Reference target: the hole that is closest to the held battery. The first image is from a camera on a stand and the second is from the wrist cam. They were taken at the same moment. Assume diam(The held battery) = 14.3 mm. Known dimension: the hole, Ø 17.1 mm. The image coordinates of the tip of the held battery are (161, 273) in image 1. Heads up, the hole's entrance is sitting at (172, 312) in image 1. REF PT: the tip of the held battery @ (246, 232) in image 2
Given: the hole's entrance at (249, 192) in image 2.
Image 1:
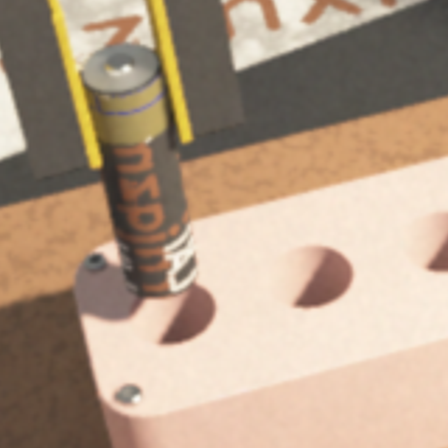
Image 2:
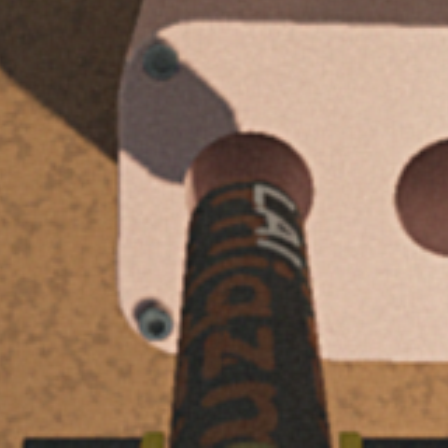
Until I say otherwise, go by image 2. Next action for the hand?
It's lined up and straight, so push it straight in.
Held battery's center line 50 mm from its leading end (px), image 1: (119, 67)
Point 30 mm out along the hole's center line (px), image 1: (148, 199)
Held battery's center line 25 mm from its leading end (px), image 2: (248, 392)
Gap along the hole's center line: 0.0100 m
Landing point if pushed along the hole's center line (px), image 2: (245, 186)
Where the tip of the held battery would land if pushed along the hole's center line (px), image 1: (169, 309)
